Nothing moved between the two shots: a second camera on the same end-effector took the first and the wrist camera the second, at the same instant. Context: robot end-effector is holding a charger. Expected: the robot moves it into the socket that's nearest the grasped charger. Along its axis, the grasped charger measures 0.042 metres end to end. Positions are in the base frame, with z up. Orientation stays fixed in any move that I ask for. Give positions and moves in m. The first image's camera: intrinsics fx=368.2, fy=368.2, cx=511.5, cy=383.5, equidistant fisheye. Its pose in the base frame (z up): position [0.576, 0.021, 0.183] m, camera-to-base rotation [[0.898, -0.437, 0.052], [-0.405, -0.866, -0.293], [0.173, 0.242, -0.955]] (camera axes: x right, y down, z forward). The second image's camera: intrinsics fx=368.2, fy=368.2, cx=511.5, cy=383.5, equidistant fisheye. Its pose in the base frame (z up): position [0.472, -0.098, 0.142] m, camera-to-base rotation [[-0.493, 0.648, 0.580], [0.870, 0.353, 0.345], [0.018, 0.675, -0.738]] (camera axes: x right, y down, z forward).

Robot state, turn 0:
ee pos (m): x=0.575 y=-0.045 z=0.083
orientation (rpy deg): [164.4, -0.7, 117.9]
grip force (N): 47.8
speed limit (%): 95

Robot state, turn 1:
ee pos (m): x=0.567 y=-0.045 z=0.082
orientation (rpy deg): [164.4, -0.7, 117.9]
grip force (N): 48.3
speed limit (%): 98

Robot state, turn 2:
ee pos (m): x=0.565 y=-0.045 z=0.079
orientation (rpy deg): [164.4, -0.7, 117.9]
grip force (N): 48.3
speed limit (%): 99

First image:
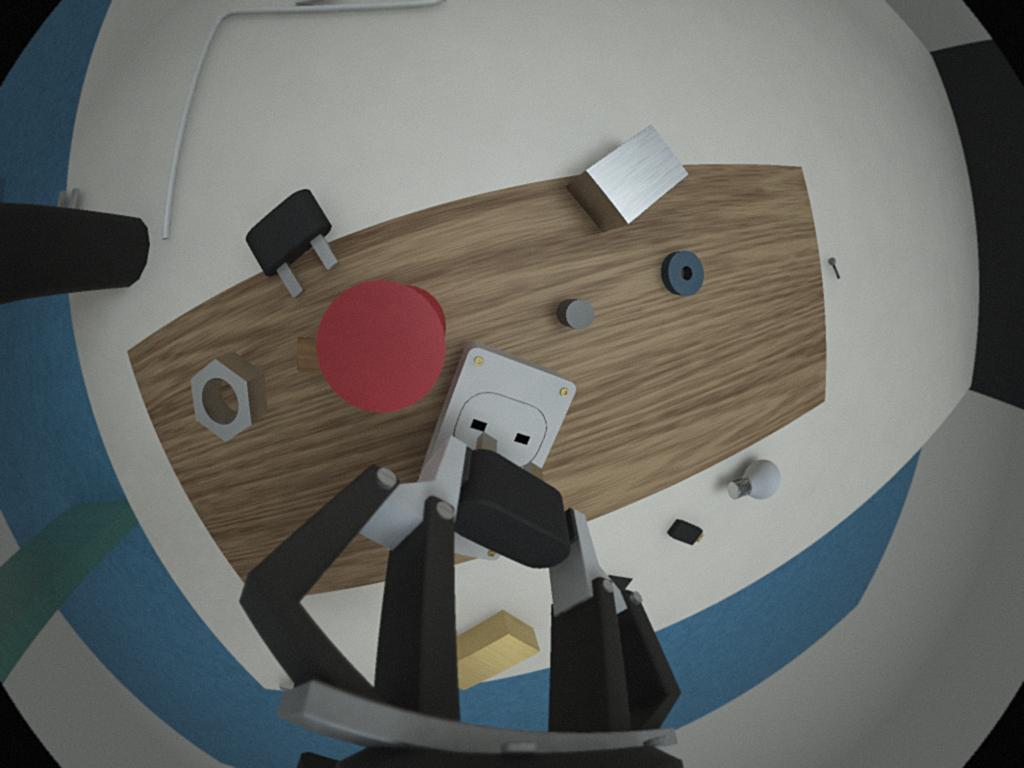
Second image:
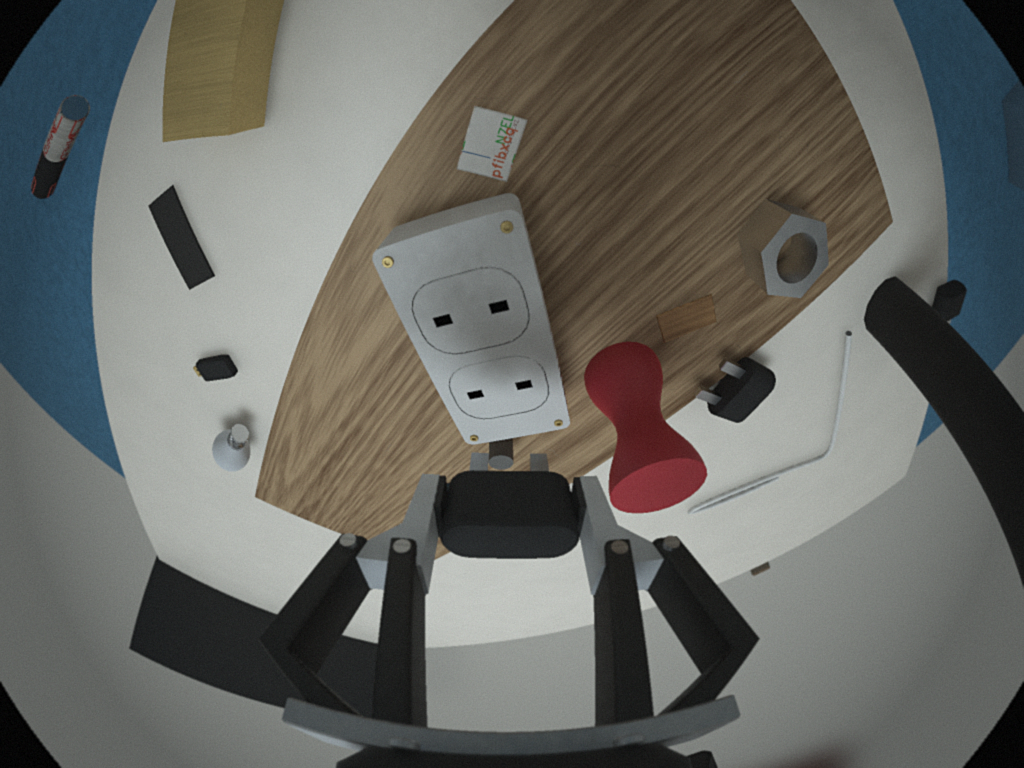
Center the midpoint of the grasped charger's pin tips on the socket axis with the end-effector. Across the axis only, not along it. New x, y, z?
x=0.564 y=-0.050 z=0.079
